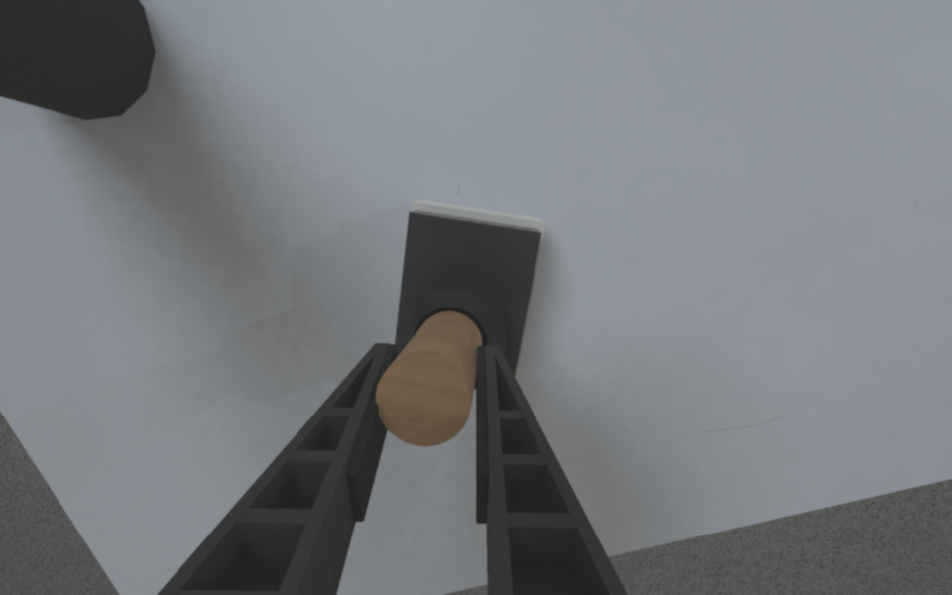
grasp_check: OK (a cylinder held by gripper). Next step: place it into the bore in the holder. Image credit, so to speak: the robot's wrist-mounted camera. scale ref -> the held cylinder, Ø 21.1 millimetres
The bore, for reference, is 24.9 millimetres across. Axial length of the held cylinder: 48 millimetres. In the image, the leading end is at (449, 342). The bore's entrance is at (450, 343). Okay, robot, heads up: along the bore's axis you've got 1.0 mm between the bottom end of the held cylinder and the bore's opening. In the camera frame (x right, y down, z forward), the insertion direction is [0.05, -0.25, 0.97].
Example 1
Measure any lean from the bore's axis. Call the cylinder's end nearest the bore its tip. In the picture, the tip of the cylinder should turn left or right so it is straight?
left
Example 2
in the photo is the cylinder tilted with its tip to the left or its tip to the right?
right
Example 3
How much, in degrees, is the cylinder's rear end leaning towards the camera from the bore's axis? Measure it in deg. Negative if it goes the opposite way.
+4
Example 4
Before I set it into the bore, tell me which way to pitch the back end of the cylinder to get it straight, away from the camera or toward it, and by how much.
Away from the camera by 4°
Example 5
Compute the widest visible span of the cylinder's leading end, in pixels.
64
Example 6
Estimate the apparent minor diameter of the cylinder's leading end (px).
61
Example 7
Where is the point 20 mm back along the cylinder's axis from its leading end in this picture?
(441, 361)
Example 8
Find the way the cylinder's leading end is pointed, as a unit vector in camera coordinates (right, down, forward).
[0.06, -0.17, 0.98]
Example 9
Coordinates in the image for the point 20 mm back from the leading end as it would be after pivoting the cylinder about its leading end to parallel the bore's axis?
(442, 367)
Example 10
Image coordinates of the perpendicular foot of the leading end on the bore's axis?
(449, 344)
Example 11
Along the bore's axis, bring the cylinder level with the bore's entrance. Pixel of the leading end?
(450, 341)
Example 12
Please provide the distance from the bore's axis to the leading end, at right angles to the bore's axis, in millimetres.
0.6
